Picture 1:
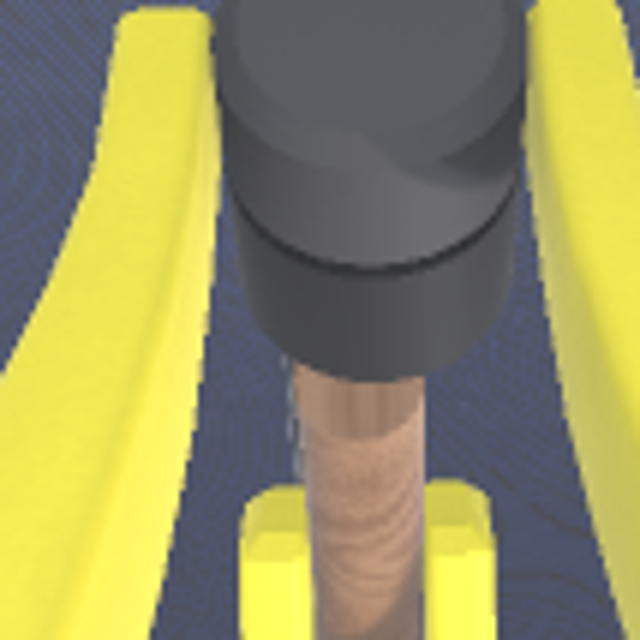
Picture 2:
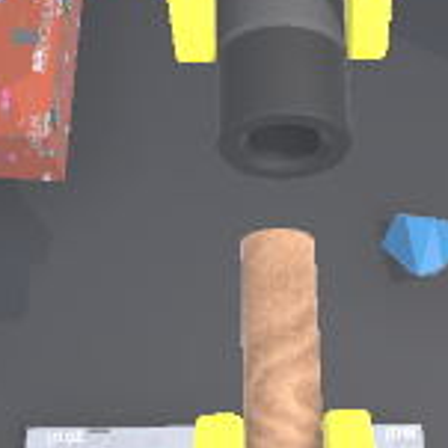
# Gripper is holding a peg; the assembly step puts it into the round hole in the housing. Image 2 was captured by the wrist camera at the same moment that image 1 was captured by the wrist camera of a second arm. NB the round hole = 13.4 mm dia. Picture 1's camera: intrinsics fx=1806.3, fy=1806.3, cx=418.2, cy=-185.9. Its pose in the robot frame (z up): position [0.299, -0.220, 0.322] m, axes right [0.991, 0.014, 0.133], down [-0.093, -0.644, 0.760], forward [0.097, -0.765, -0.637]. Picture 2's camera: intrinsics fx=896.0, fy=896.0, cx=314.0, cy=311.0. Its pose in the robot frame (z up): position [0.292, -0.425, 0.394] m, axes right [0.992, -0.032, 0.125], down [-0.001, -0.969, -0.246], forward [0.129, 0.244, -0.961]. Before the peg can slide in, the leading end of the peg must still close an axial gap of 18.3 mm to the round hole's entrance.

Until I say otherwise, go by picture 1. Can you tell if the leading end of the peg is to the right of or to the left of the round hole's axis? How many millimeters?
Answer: 1.8 mm left

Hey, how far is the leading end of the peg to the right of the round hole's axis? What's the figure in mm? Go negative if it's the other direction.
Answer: -1.8

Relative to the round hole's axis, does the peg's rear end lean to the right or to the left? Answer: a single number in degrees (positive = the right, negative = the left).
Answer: 0

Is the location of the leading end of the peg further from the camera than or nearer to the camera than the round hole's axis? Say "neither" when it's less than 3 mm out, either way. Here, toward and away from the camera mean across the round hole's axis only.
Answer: neither

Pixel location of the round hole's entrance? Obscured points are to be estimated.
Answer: (376, 257)

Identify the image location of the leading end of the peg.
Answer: (359, 378)

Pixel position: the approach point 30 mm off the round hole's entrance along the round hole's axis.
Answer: (380, 422)

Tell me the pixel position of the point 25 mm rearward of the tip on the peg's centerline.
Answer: (364, 498)

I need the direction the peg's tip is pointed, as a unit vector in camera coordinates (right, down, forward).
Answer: [0.00, -0.70, -0.71]

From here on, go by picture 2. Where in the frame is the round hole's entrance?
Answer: (284, 148)

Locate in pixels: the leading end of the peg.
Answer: (277, 243)

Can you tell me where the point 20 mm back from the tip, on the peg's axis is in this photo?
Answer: (281, 361)

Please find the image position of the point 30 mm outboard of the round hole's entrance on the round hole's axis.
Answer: (290, 314)

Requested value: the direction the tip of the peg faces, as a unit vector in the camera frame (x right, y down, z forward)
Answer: [-0.04, -0.95, 0.32]

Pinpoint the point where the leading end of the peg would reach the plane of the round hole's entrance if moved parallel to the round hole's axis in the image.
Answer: (274, 144)

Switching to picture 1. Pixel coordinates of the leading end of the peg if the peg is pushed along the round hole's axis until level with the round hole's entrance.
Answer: (355, 273)
